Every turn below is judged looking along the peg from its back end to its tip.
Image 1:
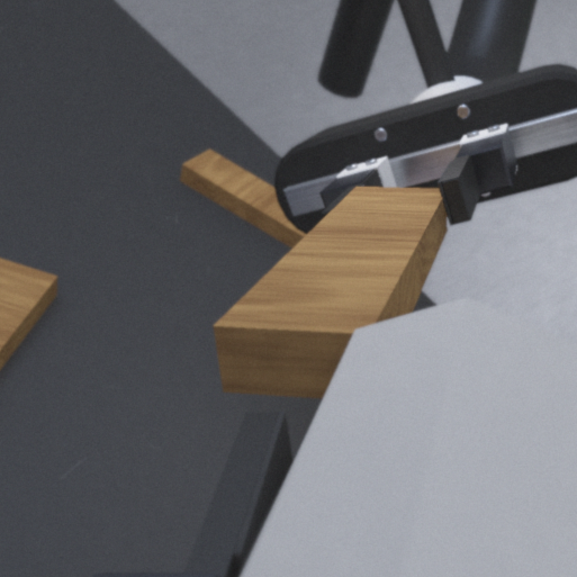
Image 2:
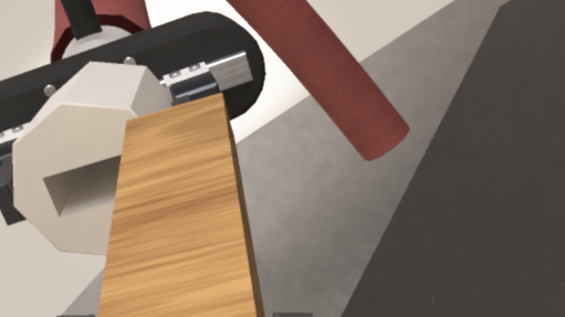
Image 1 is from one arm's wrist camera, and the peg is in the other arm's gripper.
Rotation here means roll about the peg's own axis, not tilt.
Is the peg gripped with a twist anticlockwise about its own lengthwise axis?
Yes
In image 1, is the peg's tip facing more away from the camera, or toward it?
Toward
